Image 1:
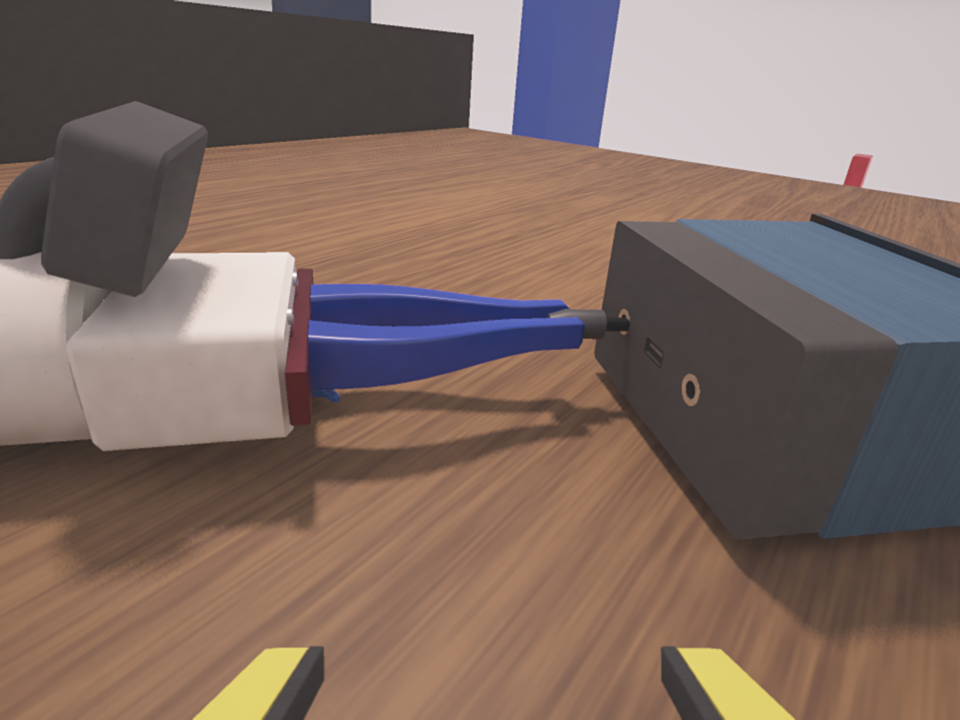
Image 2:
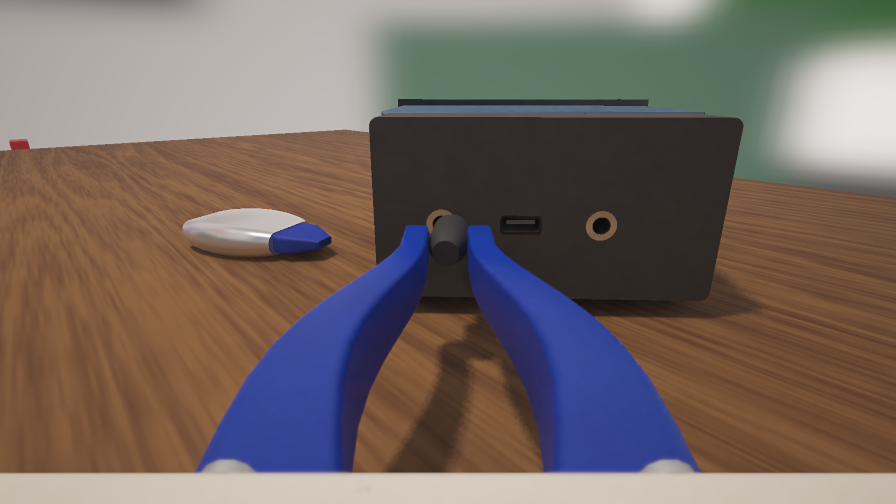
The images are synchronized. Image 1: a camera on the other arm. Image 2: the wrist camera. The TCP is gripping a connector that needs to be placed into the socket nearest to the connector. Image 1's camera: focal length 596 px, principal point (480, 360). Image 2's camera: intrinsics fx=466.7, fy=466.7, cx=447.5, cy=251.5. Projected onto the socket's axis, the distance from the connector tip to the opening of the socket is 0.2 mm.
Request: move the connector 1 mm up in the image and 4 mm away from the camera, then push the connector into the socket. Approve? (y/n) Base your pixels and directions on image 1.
No. Tilt the connector's rear end 2.2 deg toward the camera, pivoting on its leading end. Then make that move, and guide it straight in.
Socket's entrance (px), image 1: (623, 321)
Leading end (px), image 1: (627, 324)
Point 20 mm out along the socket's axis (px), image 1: (576, 322)
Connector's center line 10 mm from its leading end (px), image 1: (603, 324)
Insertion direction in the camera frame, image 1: [0.98, -0.03, 0.19]
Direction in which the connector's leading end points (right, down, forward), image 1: [0.99, 0.00, 0.16]
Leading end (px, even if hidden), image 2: (453, 222)
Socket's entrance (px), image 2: (441, 224)
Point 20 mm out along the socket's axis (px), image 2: (437, 242)
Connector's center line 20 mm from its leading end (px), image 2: (449, 240)
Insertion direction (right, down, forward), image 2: [0.04, -0.33, 0.94]
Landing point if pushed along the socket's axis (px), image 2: (453, 222)
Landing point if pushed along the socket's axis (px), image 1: (628, 324)

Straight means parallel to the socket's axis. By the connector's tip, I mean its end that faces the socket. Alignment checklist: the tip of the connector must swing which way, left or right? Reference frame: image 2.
left

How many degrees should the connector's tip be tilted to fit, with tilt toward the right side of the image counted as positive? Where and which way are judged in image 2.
-2.6°
